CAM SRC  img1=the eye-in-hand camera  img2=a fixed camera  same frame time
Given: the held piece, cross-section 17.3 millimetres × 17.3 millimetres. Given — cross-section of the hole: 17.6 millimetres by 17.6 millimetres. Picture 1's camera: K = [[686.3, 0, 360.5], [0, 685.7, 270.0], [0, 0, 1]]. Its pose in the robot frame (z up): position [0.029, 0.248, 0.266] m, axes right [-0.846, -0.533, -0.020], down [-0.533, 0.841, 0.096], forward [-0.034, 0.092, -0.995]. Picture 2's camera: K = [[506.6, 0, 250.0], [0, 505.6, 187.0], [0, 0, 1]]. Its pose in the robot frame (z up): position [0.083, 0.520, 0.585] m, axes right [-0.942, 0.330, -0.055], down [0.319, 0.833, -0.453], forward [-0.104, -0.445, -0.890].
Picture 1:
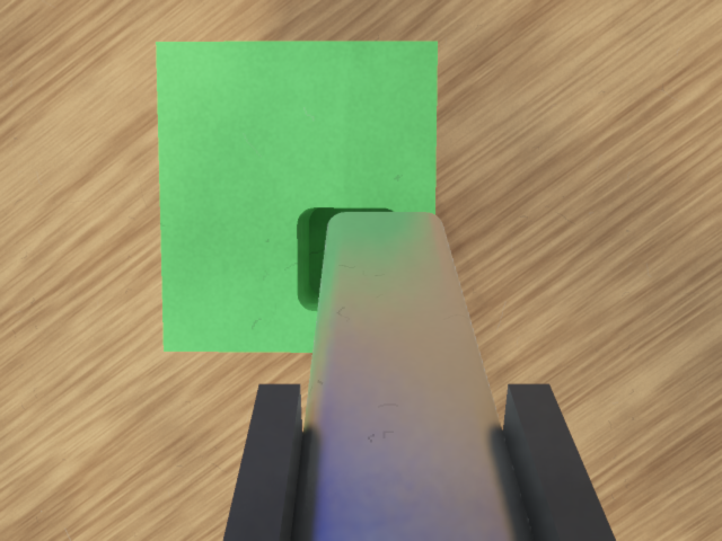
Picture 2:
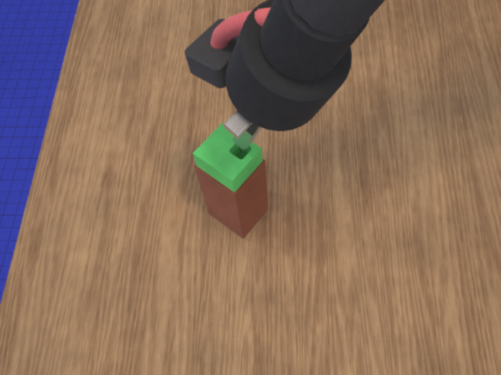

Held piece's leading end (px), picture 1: [384, 265]
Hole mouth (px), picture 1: [349, 260]
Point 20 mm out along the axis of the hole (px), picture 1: [343, 271]
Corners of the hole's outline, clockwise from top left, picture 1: [296, 207], [401, 207], [400, 311], [297, 311]
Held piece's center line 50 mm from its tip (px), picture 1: [402, 512]
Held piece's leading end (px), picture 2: [243, 139]
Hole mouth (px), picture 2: [240, 149]
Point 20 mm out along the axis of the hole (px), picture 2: [238, 139]
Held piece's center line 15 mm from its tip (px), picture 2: [246, 134]
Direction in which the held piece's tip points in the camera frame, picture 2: [-0.23, 0.26, 0.94]
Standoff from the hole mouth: 12 mm
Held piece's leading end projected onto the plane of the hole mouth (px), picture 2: [243, 145]
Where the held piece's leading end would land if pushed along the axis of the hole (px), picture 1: [383, 259]
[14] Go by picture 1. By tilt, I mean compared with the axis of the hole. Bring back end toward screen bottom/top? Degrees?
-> Toward screen top, 20°
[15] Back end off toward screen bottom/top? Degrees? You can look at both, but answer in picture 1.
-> Toward screen bottom, 20°
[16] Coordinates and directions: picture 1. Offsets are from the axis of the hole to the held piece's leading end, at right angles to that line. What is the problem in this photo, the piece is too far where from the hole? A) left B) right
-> B
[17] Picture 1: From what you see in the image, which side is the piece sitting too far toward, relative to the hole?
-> The right
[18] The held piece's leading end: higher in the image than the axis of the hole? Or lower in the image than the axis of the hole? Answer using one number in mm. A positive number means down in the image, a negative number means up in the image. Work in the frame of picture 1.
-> 0
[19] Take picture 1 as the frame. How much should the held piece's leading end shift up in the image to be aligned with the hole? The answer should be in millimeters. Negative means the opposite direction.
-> 0
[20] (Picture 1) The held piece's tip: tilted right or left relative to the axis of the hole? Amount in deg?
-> Left, 1°
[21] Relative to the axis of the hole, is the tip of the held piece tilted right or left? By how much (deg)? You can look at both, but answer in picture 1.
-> Left, 1°
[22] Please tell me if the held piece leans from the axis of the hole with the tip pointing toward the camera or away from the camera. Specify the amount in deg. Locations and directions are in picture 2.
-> Away, 14°
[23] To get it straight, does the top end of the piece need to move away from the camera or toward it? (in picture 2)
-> Away
